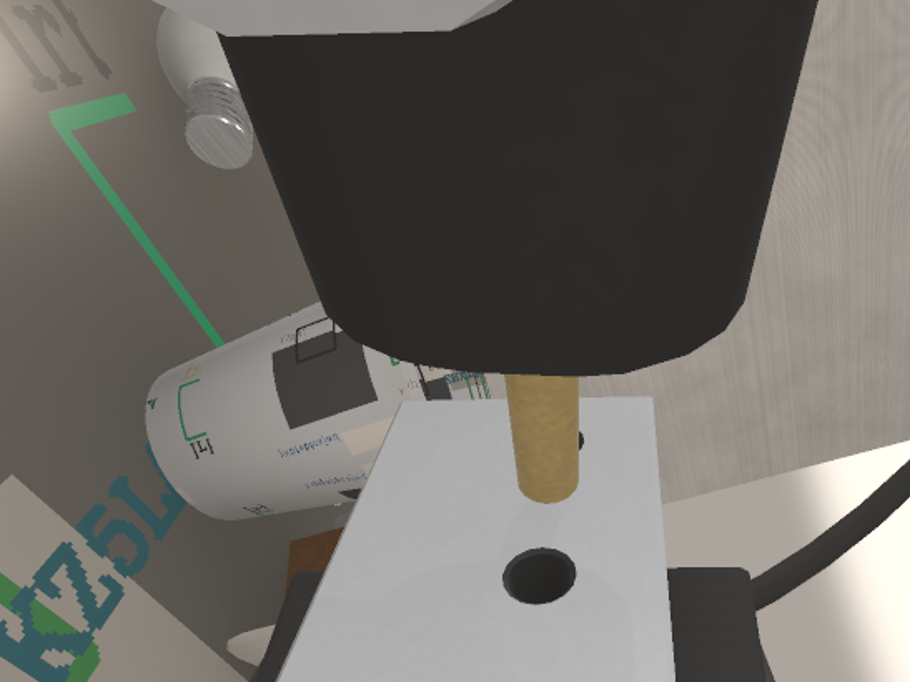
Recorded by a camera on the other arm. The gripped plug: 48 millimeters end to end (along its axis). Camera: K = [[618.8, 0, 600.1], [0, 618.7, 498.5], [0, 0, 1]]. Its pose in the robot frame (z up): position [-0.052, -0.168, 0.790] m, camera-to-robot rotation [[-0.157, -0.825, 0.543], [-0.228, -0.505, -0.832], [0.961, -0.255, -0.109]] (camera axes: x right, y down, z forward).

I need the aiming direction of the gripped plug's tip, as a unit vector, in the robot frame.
[-0.06, -0.96, -0.27]

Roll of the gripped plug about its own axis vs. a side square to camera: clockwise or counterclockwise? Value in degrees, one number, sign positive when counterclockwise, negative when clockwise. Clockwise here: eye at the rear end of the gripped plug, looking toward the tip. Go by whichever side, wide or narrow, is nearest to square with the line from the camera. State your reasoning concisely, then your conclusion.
Across its tip, its midline runs from [532, 391] to [583, 393]
Square to the camera, that would run from [532, 393] to [583, 392]
So it's rolled about 6° clockwise
Answer: -6

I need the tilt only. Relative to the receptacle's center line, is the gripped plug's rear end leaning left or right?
right

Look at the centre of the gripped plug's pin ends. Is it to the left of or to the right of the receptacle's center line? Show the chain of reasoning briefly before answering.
Tip at [558, 392], receptacle at [548, 500]
Gap along the axis ≈ 13.7 mm
Pushed straight in, it lands at [569, 513]
Its miss has a component of 20.0 px right
Scale that way ≈ 10.28 px/mm
Offset = 20.0 / 10.28 = 1.9 mm
Answer: right

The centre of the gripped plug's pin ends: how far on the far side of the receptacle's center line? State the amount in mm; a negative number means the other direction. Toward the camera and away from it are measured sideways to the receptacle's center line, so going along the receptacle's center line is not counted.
-2.1

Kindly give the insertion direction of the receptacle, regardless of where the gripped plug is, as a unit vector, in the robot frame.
[-0.24, -0.94, -0.23]

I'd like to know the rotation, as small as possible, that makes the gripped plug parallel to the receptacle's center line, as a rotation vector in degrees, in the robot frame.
[-2, 3, -10]

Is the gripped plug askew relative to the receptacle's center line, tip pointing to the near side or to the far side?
far side

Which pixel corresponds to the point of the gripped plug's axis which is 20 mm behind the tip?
[547, 126]

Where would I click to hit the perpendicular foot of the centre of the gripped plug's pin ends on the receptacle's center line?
[533, 381]

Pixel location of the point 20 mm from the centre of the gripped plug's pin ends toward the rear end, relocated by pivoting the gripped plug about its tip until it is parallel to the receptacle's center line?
[531, 107]
